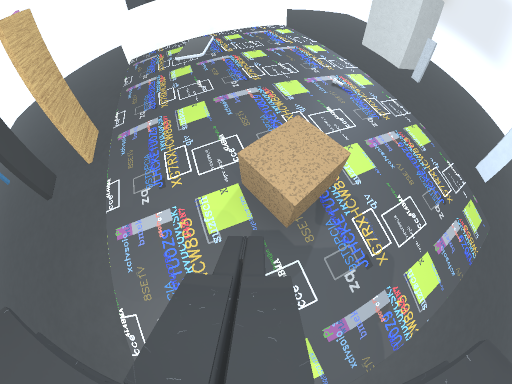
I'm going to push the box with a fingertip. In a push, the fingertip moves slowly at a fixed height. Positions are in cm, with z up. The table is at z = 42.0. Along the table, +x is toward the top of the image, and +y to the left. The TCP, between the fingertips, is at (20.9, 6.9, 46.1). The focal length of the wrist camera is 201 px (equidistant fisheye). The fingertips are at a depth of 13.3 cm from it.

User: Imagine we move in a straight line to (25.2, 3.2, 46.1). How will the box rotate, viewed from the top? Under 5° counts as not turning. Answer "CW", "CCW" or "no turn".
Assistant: CCW

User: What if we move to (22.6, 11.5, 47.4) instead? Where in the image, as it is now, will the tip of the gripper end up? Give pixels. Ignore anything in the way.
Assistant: (178, 217)

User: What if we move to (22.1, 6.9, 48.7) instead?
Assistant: (243, 218)

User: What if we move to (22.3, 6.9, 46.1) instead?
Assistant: (246, 228)

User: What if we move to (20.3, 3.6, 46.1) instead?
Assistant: (293, 255)

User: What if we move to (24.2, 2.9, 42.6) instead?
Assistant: (292, 220)

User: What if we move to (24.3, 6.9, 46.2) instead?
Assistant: (245, 203)

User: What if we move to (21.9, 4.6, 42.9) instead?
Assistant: (275, 244)

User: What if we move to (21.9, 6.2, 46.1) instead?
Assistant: (255, 233)
